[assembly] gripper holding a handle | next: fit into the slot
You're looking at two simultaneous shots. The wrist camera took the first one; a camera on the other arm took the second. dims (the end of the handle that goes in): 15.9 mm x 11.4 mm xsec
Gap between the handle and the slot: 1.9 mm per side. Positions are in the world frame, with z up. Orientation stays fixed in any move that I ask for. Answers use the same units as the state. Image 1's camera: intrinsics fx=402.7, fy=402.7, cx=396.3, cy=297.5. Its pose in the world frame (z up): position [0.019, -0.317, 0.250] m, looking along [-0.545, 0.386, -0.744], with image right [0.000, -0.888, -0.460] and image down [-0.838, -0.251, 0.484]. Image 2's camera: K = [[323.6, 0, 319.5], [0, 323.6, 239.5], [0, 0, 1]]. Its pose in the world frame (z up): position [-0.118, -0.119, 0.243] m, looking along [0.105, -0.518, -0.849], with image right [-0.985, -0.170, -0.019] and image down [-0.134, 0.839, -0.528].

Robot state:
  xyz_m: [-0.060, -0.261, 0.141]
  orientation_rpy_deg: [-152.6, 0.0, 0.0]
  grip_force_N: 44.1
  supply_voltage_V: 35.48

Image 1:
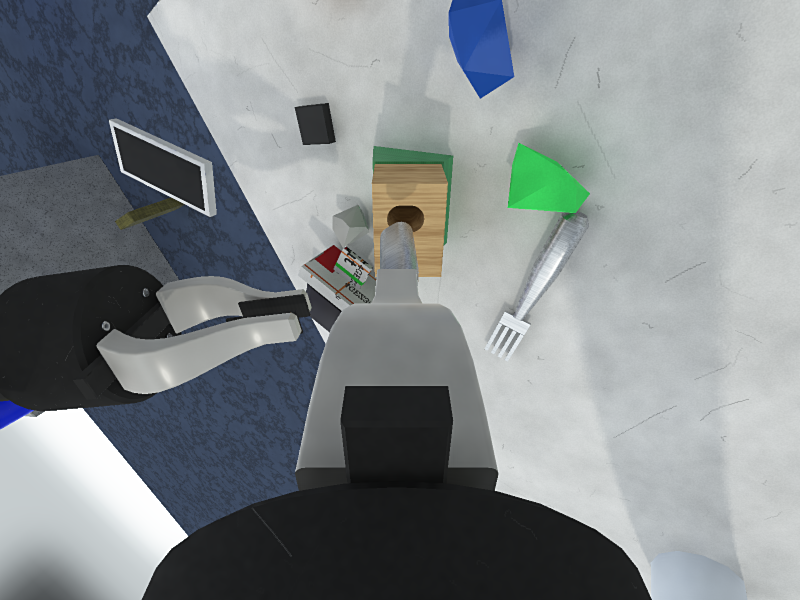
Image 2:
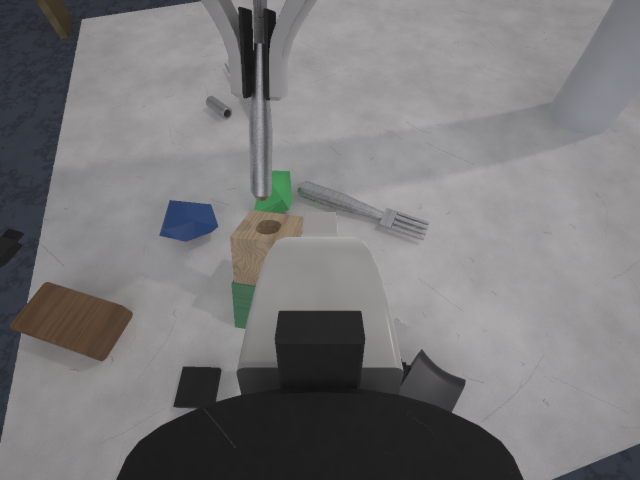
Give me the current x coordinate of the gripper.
-0.060
